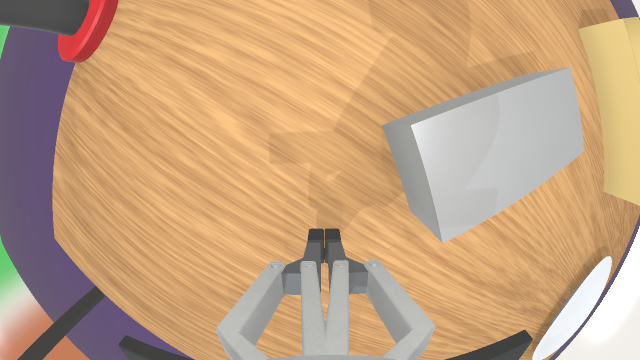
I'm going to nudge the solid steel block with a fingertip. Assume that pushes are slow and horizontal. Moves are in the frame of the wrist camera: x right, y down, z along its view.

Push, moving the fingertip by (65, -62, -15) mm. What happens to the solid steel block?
It slides, and turns clockwise by about 10° (seen from above).
